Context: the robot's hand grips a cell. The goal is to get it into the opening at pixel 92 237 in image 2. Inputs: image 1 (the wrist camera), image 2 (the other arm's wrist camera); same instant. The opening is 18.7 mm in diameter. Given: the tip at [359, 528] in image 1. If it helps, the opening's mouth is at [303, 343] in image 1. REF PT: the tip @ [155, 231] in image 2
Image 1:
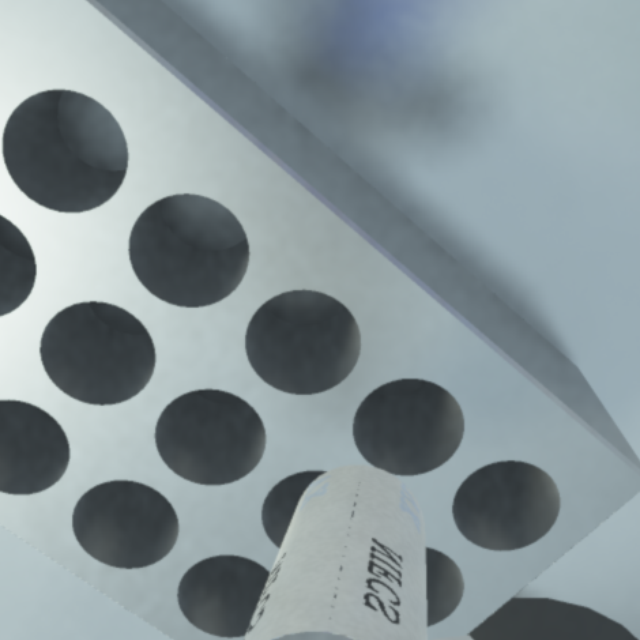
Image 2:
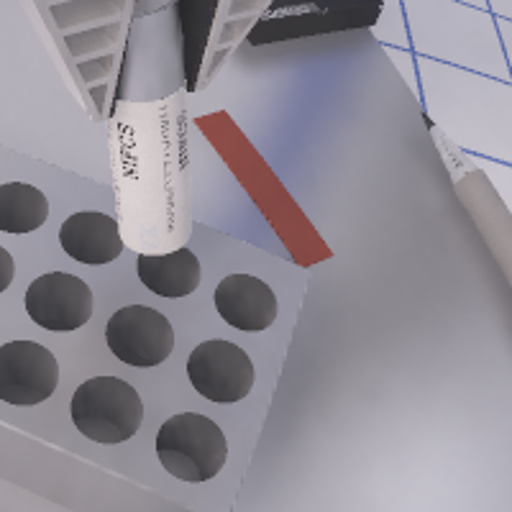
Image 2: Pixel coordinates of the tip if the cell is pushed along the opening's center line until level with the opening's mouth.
[140, 280]
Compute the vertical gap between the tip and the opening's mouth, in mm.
23.5
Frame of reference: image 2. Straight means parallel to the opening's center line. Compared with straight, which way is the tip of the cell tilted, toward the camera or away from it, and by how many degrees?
Toward the camera, 10°
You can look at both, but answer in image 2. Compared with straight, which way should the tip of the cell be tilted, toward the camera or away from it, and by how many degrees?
Away from the camera, 10°
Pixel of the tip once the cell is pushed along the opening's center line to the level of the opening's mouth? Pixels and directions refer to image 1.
[351, 435]
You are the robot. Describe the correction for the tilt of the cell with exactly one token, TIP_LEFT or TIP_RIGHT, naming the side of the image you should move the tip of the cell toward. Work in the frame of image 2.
TIP_LEFT
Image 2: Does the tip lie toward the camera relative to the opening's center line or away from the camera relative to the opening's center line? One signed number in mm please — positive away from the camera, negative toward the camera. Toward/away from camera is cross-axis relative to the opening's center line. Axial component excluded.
-10.1
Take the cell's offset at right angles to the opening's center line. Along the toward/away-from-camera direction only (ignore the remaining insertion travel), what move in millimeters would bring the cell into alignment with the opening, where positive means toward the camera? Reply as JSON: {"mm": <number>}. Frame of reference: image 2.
{"mm": -10.1}
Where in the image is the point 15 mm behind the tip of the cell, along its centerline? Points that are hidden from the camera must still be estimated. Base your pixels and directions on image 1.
[350, 577]
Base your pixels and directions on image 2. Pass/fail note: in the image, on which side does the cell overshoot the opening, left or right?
Right
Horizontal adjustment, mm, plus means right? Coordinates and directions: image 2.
-16.0 mm
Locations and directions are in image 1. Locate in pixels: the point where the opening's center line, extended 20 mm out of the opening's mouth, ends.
[301, 407]
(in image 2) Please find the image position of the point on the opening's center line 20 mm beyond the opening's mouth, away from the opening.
[100, 193]
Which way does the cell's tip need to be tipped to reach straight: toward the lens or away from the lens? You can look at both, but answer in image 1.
Toward the lens, by 16°.
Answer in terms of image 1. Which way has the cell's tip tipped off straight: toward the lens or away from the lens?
Away from the lens, by 16°.
